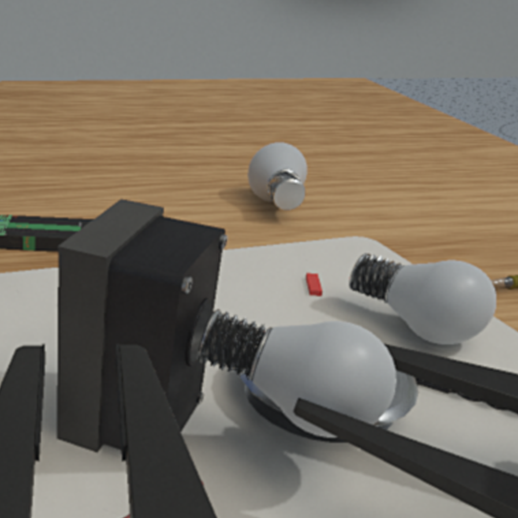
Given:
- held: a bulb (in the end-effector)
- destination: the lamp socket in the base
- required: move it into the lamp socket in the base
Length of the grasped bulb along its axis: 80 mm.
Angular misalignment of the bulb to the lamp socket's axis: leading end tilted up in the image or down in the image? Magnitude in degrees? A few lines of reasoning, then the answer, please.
Leading end at (207, 334)
50 mm back along its center line: (318, 374)
If it were straight, that would be at (321, 364)
The difference has a component of 10.1 px down in the image
At about 2.38 px/mm, that's 10.1 / 2.38 = 4.2 mm
Its back end leans asin(4.2 / 50) = 5° that way, so its leading end points up in the image
Final answer: Up, 5°
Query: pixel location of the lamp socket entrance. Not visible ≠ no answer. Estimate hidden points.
(201, 333)
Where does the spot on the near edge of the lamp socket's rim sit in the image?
(194, 331)
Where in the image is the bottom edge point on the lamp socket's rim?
(193, 361)
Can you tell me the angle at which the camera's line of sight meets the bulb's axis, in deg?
81°
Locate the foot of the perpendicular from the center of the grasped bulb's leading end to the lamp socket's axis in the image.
(207, 334)
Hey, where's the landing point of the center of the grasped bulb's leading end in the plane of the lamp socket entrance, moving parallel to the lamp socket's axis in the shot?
(201, 333)
